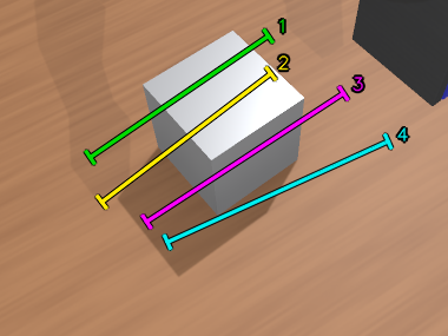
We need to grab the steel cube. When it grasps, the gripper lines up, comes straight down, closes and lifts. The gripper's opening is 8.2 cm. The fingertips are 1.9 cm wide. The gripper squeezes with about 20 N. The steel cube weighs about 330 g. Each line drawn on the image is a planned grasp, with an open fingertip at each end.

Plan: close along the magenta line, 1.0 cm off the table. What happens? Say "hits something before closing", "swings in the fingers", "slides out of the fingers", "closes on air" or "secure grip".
secure grip
